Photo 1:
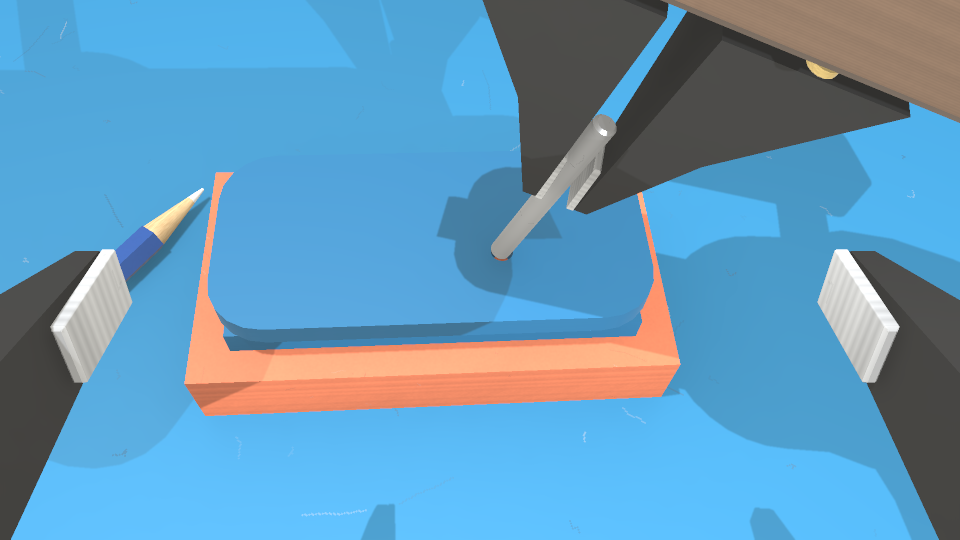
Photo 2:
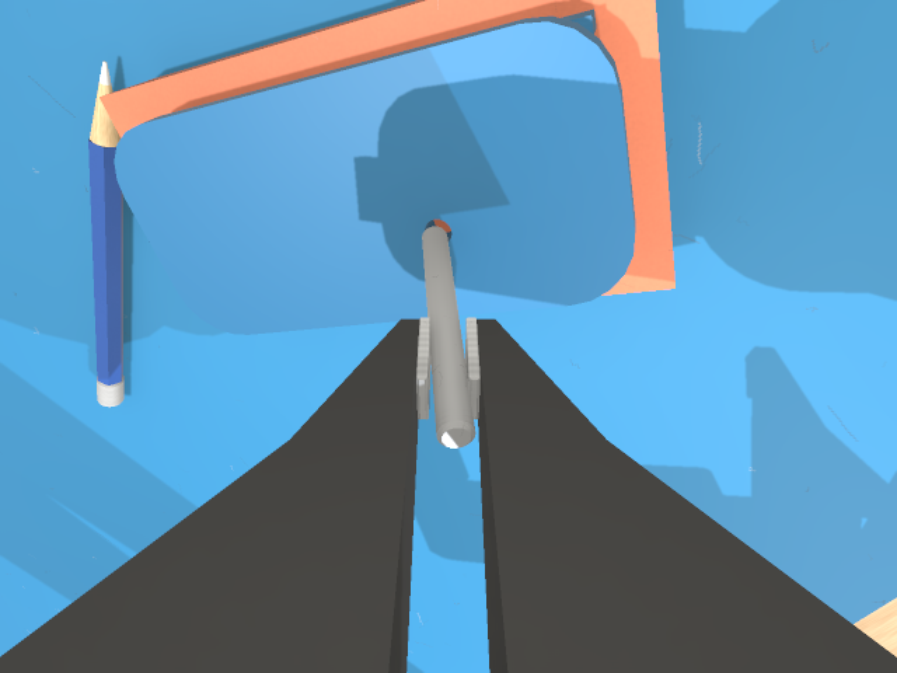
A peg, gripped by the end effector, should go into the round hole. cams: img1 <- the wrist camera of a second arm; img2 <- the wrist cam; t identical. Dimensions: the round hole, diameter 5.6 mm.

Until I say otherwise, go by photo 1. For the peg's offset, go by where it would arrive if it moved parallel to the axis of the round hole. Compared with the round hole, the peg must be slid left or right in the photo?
Right
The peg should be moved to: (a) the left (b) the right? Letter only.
b
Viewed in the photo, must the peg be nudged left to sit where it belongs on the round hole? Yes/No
No
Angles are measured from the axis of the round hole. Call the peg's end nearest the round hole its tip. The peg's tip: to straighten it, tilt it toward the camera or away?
Toward, by 4°.
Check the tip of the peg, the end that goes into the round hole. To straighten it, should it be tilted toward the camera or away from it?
Toward the camera
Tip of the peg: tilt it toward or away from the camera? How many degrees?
Toward, 4°
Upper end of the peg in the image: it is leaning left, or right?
right
